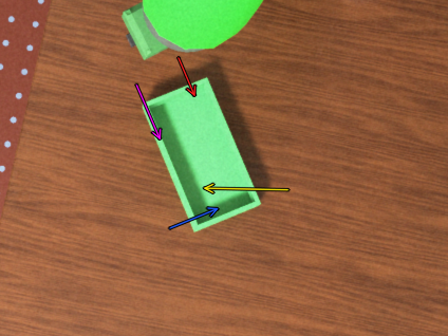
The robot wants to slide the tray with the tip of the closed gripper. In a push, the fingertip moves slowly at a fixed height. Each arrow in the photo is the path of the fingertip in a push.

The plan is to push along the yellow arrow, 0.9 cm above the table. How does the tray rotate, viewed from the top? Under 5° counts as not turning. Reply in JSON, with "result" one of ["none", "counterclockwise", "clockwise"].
{"result": "clockwise"}
